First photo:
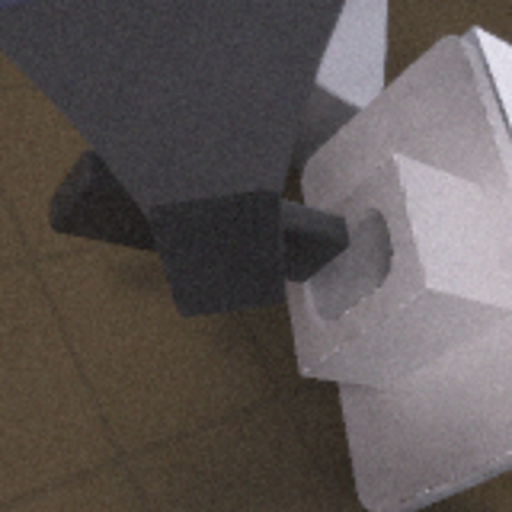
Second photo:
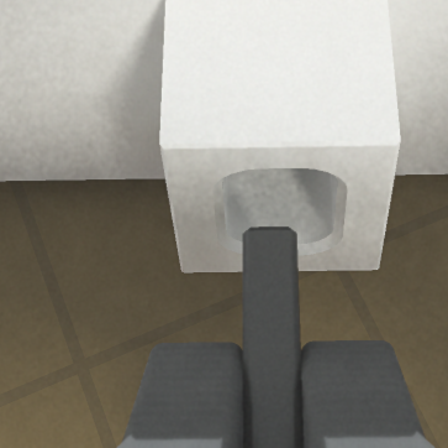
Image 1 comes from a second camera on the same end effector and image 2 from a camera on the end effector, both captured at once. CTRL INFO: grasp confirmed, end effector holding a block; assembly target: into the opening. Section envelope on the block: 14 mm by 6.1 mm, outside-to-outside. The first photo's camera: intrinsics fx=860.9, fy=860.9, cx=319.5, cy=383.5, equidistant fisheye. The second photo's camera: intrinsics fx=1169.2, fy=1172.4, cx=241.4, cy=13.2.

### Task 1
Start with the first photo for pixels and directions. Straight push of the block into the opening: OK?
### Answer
Yes. It's lined up and straight, so slide it straight in.
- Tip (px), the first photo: [325, 251]
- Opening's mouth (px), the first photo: [345, 267]
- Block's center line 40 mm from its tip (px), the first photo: [105, 198]
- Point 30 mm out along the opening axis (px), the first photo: [192, 230]
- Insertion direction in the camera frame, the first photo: [0.79, 0.11, 0.61]
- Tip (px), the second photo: [269, 249]
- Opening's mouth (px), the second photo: [280, 215]
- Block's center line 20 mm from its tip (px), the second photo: [273, 426]
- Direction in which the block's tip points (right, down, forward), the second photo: [0.00, -0.81, 0.58]
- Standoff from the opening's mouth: 5.0 mm
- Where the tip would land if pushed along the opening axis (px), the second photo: [269, 210]
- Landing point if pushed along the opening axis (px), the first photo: [348, 257]
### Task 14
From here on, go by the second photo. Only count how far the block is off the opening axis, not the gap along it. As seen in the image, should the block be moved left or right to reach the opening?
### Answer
Right
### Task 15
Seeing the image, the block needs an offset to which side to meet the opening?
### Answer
The right
